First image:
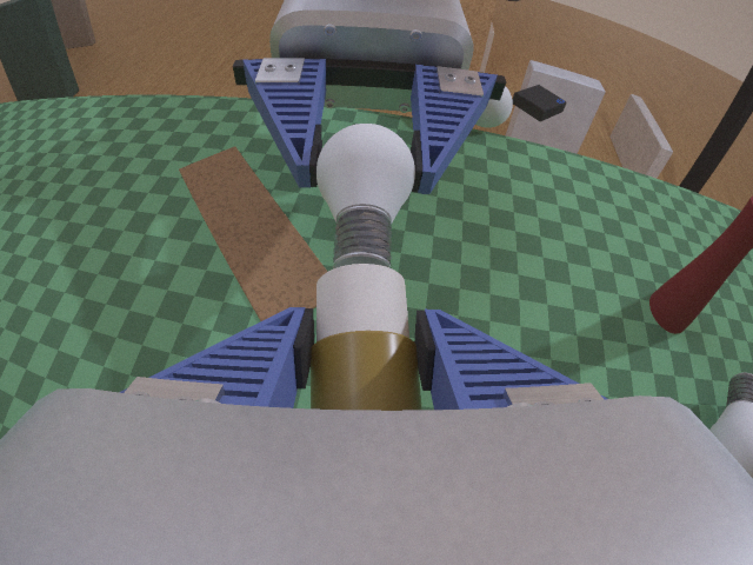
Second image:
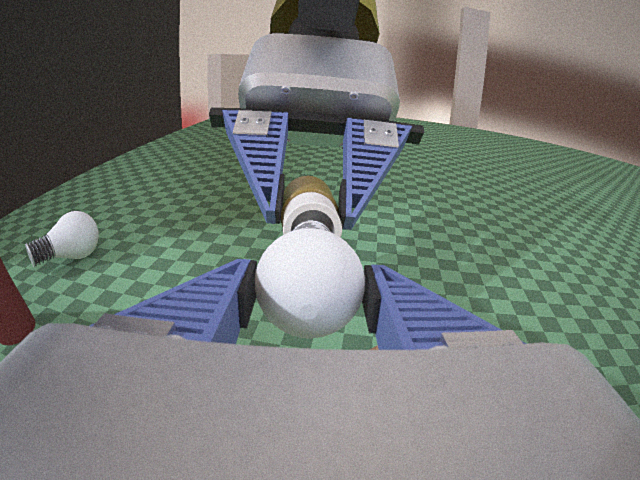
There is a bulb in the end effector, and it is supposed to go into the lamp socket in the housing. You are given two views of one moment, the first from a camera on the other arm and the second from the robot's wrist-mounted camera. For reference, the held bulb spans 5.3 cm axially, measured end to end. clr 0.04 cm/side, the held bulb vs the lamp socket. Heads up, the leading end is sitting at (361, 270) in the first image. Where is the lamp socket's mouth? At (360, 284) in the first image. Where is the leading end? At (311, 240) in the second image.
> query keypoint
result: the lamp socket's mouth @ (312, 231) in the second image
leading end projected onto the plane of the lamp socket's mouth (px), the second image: (310, 235)
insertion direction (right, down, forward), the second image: [-0.07, -0.35, 0.93]
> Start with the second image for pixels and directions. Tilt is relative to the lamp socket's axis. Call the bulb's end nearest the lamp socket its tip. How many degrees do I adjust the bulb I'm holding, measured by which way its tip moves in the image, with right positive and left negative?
-4°
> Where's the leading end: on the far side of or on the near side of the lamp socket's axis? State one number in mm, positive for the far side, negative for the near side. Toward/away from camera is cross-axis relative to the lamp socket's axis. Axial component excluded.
2
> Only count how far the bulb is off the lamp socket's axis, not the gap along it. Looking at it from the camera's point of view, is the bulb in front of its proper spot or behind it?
behind
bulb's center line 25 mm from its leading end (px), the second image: (310, 266)
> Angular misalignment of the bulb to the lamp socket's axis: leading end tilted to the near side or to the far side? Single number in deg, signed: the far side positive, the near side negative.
1
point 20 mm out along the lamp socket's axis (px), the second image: (315, 249)
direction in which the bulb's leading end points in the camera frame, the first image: [-0.01, 0.89, -0.46]
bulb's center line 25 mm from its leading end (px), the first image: (364, 200)
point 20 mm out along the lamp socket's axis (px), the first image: (358, 224)
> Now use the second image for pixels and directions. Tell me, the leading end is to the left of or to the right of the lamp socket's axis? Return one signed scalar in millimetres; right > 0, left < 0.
-1
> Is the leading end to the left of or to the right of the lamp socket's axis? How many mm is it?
1 mm left
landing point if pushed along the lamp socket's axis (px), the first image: (362, 287)
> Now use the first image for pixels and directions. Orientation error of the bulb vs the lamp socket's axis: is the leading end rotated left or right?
left
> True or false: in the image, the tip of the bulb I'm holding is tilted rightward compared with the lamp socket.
False
